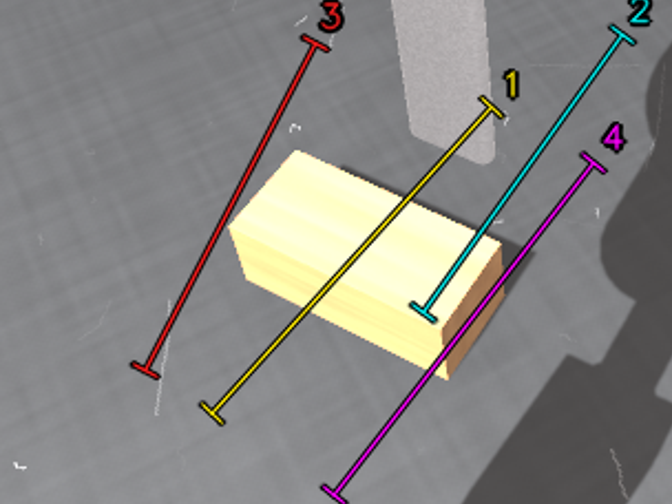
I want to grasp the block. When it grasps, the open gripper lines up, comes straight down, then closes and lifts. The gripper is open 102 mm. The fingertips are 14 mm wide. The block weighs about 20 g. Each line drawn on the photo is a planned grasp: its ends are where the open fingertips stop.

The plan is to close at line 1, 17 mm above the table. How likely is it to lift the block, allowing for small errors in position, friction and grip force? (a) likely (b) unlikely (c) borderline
a
